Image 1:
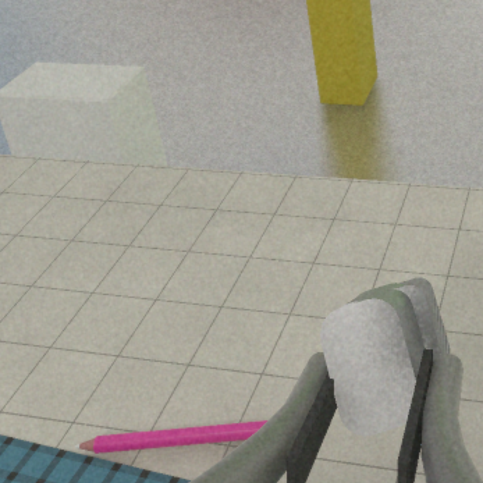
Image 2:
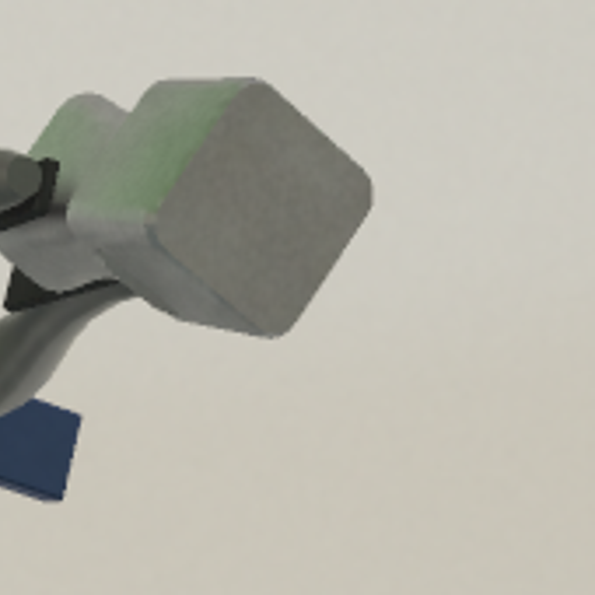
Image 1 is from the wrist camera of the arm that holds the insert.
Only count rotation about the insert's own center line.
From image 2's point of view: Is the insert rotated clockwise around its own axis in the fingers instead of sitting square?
yes
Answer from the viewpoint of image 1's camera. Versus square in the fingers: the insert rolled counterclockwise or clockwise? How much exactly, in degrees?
17° counterclockwise
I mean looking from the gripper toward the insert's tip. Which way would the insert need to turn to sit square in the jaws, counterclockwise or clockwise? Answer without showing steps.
clockwise
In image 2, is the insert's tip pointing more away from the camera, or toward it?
toward
